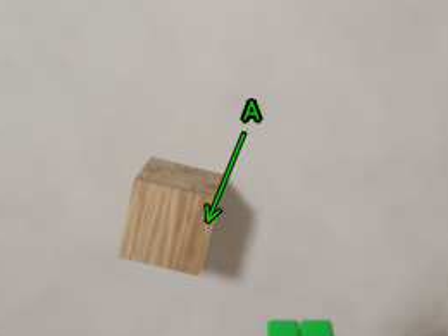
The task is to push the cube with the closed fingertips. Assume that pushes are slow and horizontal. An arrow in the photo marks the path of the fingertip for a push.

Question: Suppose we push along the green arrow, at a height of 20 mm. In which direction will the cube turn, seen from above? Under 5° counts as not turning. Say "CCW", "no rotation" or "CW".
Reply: CW
